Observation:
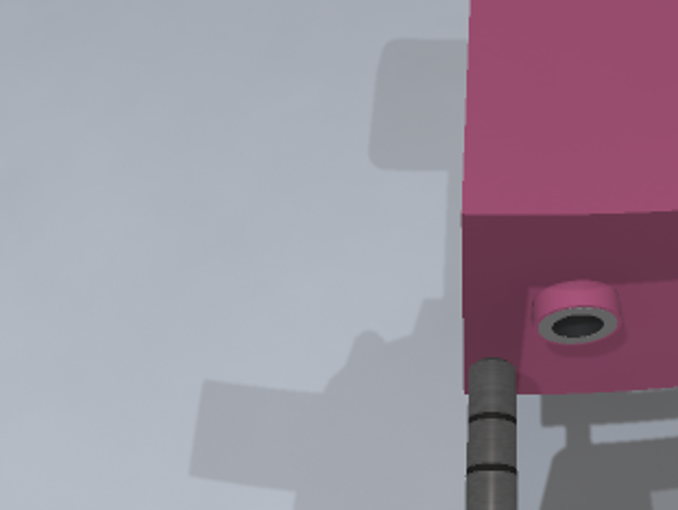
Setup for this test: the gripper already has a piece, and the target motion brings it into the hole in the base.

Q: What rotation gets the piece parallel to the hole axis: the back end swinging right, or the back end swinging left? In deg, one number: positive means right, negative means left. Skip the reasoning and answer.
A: +0.2

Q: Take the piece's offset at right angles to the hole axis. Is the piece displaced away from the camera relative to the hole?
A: Yes

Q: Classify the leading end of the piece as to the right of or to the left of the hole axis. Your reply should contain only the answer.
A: left
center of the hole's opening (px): x=577, y=326
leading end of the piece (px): x=492, y=363
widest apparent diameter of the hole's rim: 52 px
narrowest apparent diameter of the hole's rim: 23 px
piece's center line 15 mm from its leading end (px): x=491, y=460
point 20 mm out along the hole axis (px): x=588, y=464
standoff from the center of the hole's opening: 1.2 mm
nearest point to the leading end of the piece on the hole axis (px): x=578, y=334
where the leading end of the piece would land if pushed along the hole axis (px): x=492, y=356
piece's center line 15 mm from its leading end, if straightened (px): x=492, y=461
